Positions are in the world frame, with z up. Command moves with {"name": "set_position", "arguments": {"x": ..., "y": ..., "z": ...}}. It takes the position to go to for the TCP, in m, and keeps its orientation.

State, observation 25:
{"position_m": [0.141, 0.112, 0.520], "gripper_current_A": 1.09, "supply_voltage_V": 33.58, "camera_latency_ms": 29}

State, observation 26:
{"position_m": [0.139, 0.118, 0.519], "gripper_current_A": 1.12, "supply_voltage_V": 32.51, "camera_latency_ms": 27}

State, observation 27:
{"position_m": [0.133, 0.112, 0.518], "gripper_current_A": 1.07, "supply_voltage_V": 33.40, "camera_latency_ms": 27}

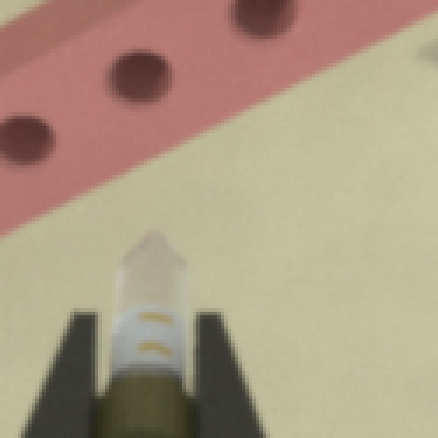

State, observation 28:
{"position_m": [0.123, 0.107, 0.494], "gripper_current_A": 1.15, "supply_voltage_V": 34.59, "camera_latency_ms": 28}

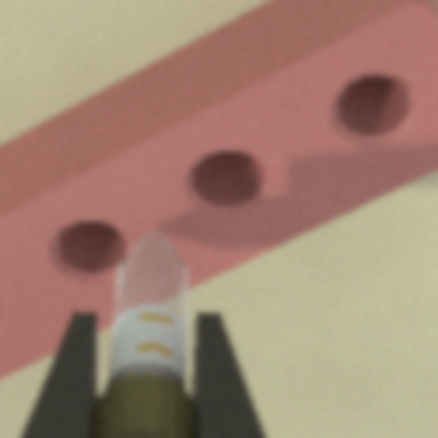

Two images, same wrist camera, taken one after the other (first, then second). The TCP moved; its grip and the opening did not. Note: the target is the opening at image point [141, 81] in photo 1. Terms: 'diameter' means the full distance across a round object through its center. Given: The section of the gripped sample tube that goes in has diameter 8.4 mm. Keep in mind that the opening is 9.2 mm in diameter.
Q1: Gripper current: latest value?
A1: 1.15 A

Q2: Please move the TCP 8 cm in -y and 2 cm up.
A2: {"name": "set_position", "arguments": {"x": 0.123, "y": 0.027, "z": 0.514}}
